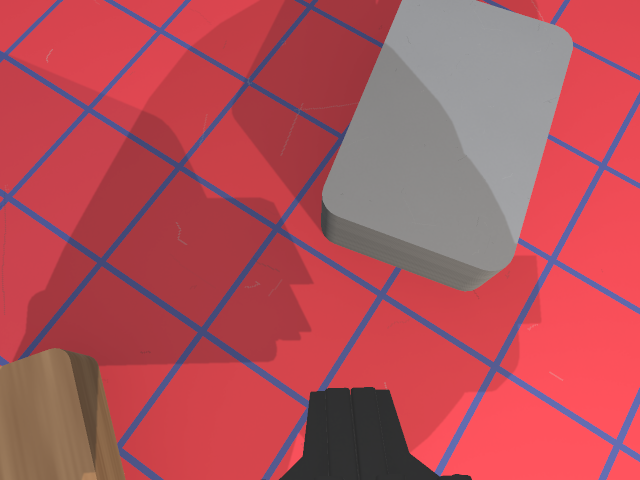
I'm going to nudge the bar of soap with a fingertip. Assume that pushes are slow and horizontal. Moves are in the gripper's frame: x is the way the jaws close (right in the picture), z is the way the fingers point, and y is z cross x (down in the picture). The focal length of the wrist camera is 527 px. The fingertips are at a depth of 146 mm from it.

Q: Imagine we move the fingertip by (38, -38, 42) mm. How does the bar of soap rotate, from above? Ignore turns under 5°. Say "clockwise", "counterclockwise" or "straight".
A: counterclockwise
